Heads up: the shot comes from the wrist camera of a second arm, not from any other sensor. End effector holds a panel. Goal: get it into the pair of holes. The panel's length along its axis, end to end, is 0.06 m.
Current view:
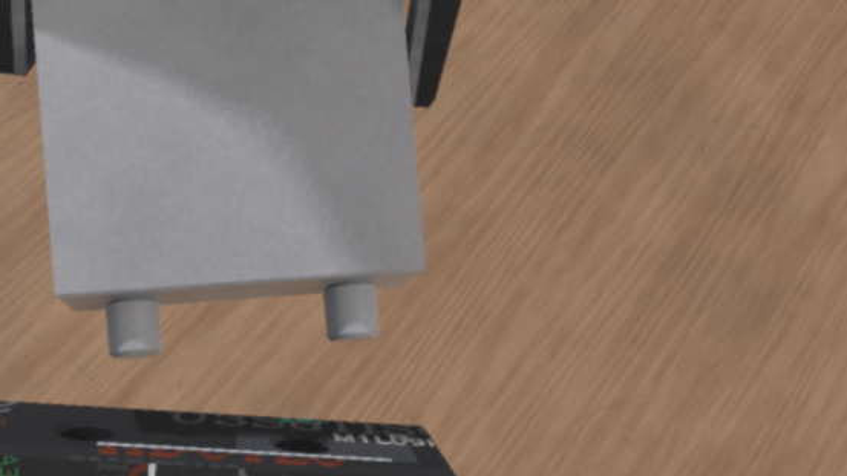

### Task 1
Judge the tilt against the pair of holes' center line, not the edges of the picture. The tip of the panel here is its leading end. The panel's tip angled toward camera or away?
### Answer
toward
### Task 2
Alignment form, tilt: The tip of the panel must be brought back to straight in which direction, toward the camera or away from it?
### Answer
The tip must be brought back 18° away from the camera.
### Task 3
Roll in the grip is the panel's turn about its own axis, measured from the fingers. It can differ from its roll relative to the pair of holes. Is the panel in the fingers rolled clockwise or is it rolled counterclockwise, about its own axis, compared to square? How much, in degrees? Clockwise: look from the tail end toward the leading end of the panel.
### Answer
0°
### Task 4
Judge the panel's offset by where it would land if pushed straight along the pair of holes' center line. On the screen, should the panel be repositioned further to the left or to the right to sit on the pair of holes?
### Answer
It should be repositioned further to the left.
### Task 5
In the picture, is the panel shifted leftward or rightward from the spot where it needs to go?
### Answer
It's shifted rightward.
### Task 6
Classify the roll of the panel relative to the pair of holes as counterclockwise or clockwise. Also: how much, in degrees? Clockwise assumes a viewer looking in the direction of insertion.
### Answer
Counterclockwise, 1°
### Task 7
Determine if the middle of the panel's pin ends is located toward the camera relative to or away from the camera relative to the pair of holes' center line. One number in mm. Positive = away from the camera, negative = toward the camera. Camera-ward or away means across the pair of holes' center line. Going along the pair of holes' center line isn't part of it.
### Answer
0
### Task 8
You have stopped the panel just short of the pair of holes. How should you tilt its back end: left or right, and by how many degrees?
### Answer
Right, 8°
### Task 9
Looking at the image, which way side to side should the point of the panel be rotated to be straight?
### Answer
Left
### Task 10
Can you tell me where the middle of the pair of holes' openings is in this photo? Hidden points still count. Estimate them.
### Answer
(196, 436)
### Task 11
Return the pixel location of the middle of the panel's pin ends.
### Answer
(245, 348)
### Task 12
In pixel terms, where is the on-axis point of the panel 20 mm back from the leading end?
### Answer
(233, 201)
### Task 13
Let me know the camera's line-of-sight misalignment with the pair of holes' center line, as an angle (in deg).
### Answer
72°
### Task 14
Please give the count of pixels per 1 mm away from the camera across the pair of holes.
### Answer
2.3
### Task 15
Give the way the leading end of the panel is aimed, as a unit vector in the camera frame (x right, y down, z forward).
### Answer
[0.08, 1.00, -0.02]
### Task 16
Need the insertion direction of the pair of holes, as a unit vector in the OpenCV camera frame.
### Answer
[-0.07, 0.96, 0.28]
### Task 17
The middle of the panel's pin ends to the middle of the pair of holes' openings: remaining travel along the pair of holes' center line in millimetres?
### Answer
13 mm
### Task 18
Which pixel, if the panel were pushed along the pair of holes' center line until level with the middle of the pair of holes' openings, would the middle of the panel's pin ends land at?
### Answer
(239, 438)
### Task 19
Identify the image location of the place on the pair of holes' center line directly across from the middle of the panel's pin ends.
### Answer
(201, 346)
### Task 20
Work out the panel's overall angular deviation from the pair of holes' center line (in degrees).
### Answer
20°
